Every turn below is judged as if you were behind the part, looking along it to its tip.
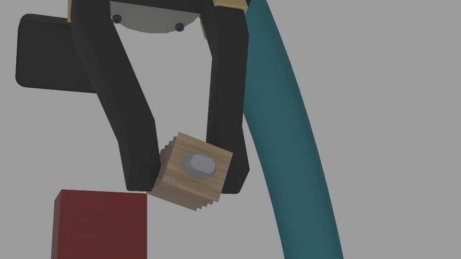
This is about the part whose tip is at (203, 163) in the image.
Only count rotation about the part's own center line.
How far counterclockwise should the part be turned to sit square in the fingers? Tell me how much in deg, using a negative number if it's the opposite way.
-18.2
